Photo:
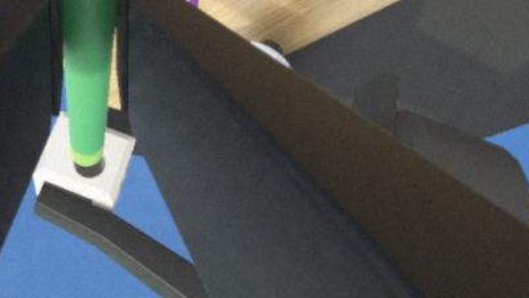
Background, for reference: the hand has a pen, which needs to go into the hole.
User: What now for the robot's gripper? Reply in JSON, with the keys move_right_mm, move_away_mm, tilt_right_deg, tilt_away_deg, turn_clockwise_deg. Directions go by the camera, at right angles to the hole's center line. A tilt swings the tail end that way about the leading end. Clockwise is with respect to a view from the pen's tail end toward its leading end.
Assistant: {"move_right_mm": 1.1, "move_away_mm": 2.7, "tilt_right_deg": 1, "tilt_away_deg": 0, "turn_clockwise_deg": 0}

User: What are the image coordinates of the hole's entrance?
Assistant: [90, 160]

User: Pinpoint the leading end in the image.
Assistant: [87, 149]

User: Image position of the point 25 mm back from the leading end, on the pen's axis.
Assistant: [87, 116]

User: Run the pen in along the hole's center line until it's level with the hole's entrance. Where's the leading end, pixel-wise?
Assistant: [85, 170]

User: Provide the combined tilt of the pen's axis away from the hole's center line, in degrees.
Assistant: 1
